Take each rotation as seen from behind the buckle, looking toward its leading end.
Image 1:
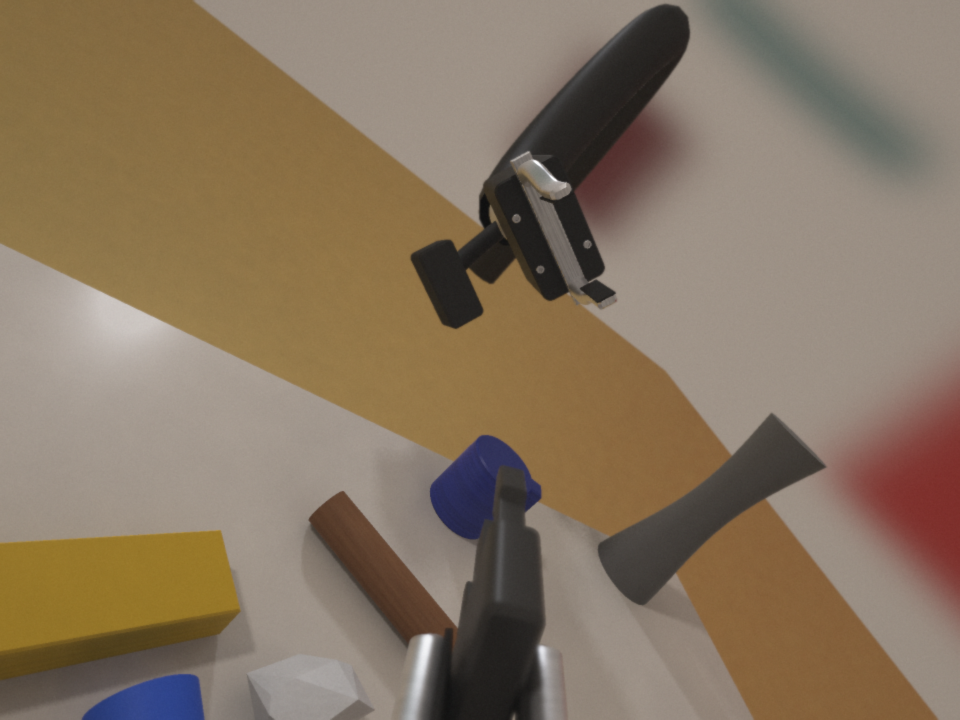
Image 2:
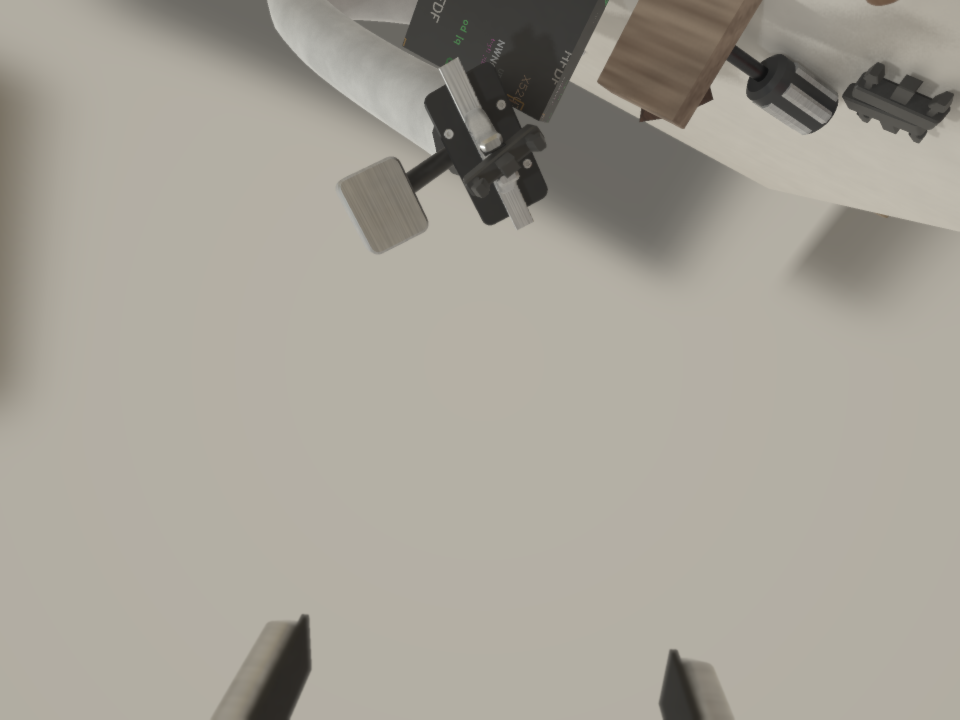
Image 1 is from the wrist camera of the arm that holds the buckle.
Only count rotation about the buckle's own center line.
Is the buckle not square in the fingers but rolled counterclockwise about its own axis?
no
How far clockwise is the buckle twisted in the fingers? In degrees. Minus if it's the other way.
11
